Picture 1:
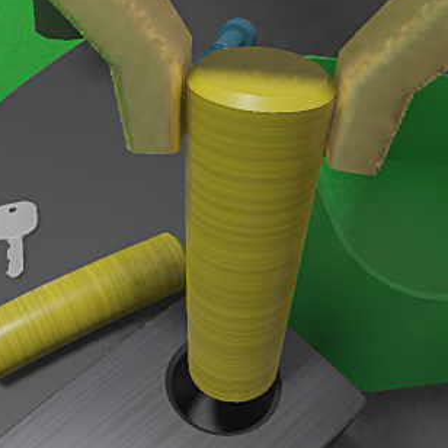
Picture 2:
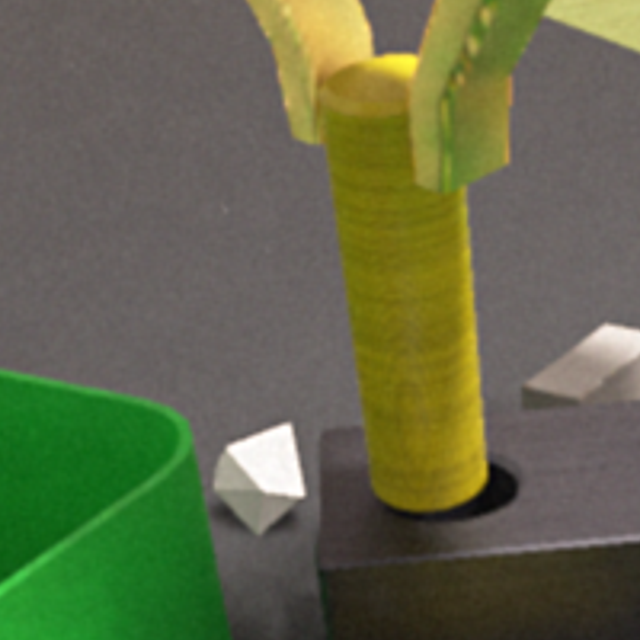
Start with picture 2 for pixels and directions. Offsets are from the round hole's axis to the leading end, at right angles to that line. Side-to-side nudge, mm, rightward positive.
4 mm
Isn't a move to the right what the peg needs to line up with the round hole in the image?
Yes
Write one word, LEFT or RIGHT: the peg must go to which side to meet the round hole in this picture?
RIGHT
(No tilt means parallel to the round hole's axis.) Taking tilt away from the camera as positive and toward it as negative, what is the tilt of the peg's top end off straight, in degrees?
-7°
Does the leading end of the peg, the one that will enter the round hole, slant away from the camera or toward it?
away
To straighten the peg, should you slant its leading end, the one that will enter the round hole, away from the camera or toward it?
toward
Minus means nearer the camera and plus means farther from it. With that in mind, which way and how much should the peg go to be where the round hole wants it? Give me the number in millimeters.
+1 mm
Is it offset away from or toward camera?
Toward
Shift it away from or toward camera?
Away
